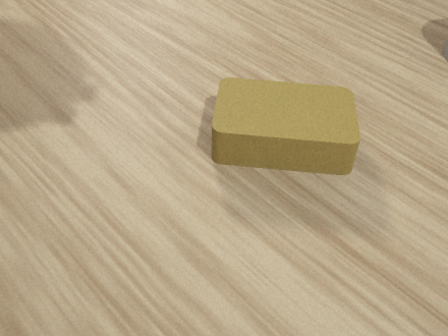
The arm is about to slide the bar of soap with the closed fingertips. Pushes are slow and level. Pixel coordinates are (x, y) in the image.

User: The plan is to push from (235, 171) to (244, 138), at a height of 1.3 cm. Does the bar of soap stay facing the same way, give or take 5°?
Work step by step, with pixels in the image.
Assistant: In the image, it goes mostly up.
The center of mass is at (283, 124).
The push's line passes left of the center of mass.
Pushing up, left of the center of mass, turns it clockwise.
Answer: No.
